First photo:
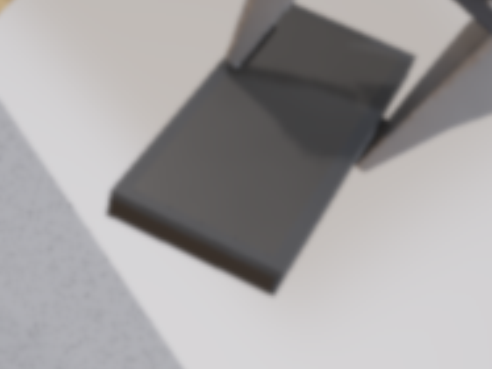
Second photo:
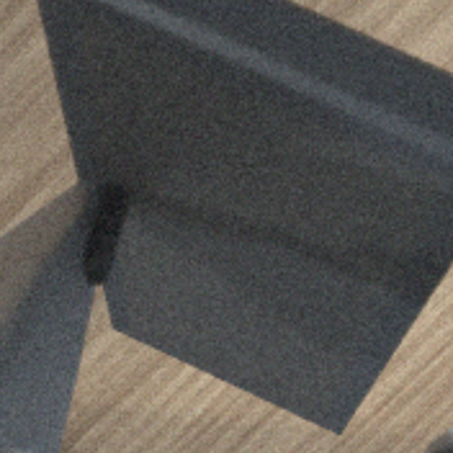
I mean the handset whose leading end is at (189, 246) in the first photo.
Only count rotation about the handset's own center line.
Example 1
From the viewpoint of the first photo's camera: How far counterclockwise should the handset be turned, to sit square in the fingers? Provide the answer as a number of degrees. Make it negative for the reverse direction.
-25.1
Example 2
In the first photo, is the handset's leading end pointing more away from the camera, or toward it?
toward
